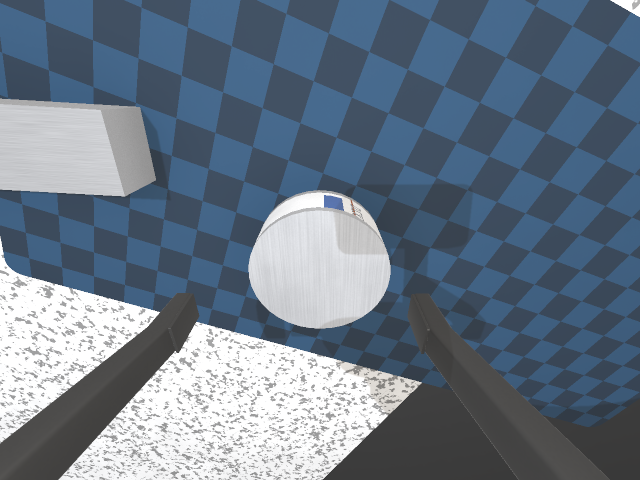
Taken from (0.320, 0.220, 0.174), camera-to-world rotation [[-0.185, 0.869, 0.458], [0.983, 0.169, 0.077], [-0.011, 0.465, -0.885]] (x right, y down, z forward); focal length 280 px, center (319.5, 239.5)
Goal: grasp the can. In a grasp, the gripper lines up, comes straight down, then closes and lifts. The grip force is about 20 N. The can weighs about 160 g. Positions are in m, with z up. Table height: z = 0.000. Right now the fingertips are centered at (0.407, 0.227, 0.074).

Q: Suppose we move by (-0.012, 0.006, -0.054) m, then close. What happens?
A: It's held firmly, and lifts cleanly.

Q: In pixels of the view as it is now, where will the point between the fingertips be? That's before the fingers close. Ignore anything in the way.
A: (321, 232)

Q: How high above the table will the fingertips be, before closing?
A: 0.020 m

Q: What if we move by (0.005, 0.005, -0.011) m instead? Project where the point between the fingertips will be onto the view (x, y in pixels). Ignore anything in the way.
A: (312, 300)

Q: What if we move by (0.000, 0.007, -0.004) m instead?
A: (317, 301)

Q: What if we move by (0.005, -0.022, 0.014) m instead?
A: (246, 329)

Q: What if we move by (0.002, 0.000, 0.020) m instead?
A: (298, 342)
